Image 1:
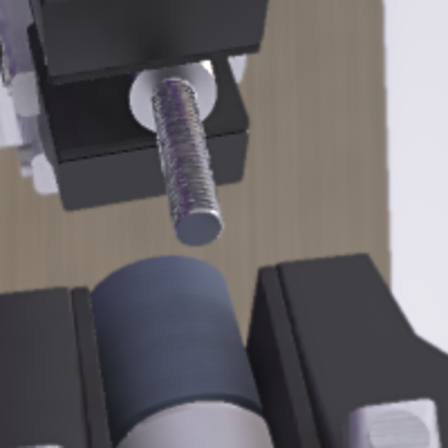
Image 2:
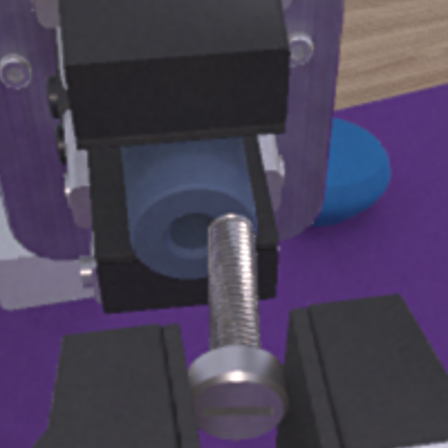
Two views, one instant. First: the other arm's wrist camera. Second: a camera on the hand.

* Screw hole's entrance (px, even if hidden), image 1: [154, 301]
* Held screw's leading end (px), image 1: [198, 229]
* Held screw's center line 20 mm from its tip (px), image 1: [173, 99]
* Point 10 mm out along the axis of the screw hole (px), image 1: [135, 223]
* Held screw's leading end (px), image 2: [231, 232]
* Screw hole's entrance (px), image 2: [194, 236]
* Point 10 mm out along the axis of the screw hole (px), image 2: [204, 306]
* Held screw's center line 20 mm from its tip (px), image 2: [236, 378]
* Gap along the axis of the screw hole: 5.1 mm
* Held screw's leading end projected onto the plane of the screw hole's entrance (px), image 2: [225, 197]
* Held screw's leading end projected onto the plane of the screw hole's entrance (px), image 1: [209, 270]

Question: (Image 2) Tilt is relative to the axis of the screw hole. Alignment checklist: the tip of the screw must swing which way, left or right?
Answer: left

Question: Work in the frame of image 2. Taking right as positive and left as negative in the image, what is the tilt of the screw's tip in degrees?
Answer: 5°

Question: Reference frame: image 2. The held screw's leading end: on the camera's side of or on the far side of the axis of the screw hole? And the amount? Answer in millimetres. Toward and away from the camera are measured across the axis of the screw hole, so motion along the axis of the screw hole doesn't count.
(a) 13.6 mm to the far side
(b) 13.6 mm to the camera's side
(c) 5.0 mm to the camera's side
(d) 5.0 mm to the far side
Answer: c

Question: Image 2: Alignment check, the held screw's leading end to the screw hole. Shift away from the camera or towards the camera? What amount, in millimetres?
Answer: Away, 5.0 mm

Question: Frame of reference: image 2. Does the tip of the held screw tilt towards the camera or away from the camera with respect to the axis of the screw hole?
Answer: Away

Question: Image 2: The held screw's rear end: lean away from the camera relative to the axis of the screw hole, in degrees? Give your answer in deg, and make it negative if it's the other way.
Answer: -5
